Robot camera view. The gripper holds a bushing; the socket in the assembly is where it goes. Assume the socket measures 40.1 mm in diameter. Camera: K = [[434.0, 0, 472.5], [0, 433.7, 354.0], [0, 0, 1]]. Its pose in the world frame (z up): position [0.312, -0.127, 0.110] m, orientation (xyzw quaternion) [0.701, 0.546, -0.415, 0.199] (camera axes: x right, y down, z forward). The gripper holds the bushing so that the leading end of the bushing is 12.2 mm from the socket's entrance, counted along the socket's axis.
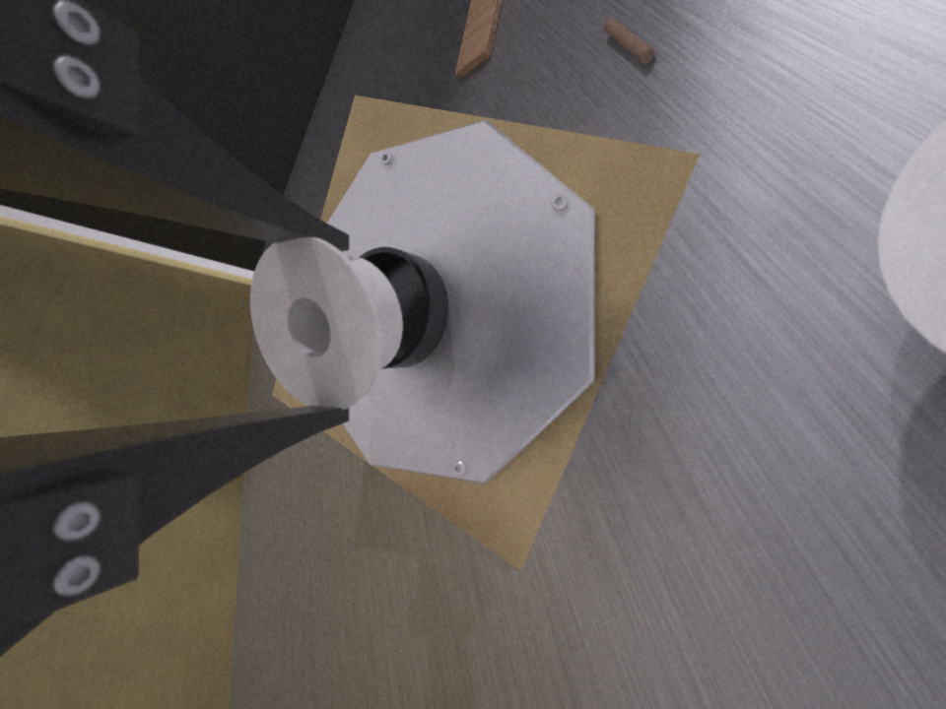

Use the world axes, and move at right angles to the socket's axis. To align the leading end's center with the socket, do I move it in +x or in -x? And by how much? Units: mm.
3.6 mm -x
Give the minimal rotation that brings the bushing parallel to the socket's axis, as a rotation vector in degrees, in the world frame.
[-4, -13, 6]
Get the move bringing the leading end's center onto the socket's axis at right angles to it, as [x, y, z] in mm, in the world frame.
[-3.6, 1.0, 0.8]
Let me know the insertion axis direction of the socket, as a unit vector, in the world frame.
[-0.29, -0.35, -0.89]
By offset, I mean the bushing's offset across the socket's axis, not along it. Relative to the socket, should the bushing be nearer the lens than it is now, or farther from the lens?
Farther
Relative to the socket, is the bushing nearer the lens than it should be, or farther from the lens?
Nearer
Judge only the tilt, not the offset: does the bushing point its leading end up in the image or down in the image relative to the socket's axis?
Up
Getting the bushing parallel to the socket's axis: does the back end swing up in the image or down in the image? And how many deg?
15° up
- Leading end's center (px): (355, 316)
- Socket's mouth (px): (379, 308)
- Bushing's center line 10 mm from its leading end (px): (333, 321)
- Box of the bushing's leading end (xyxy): [314, 256, 402, 371]
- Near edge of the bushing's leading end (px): (402, 321)
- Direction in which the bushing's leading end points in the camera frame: [0.48, -0.26, 0.84]
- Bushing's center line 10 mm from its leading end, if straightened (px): (332, 313)
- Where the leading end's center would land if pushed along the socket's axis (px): (380, 318)
